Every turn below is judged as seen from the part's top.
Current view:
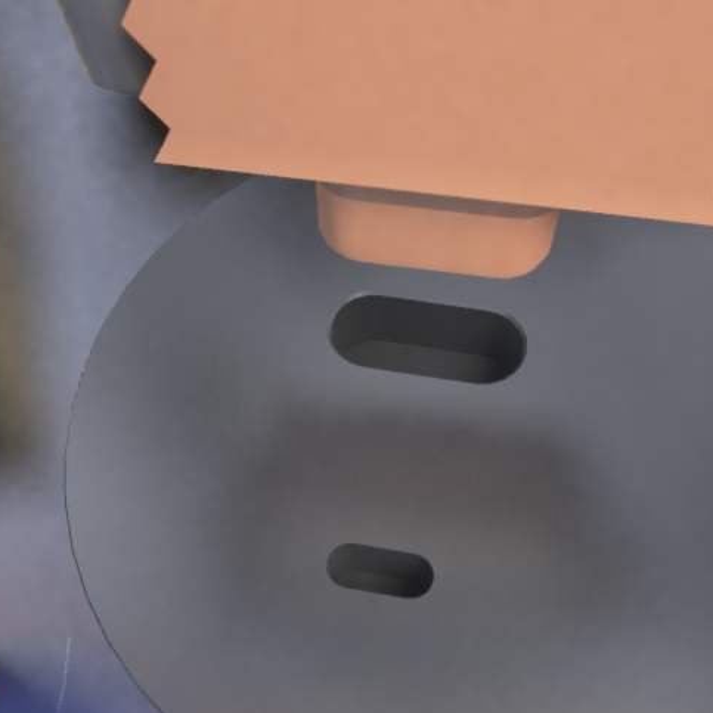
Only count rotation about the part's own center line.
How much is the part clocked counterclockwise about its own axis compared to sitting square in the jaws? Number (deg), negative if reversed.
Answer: -4

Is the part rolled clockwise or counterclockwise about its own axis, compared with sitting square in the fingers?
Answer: Clockwise
